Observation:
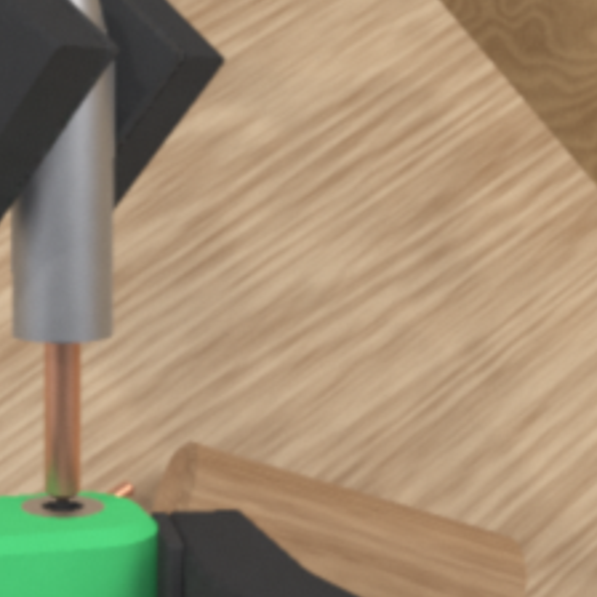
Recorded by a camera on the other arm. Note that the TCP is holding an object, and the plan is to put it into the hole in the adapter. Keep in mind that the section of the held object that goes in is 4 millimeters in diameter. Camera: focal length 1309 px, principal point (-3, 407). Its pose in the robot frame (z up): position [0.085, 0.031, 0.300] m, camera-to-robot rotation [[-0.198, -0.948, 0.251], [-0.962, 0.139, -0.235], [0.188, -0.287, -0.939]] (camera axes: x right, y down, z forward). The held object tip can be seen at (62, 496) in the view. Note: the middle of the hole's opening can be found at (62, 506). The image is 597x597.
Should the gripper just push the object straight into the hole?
Yes. It's lined up and straight, so guide it straight in.
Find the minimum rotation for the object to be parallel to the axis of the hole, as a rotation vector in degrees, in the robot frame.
[0, 0, 0]
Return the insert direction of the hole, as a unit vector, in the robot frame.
[-0.88, 0.08, -0.47]
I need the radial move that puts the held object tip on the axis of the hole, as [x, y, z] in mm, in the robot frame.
[0.0, 0.0, 0.0]
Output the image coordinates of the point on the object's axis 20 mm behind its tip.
(62, 316)
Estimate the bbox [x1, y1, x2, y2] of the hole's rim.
[41, 500, 84, 512]
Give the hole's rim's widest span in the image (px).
43 px
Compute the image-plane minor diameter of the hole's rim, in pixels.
12 px
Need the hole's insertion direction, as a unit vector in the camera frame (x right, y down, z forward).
[0.01, 0.98, 0.20]
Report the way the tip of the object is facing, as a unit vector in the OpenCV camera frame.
[0.01, 0.98, 0.20]
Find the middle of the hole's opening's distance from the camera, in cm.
14.6 cm
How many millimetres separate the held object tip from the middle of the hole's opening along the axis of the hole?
1.2 mm
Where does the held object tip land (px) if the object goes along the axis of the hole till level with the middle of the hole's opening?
(62, 506)
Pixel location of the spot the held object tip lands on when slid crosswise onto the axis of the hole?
(62, 496)
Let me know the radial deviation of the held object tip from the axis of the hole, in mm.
0.0 mm
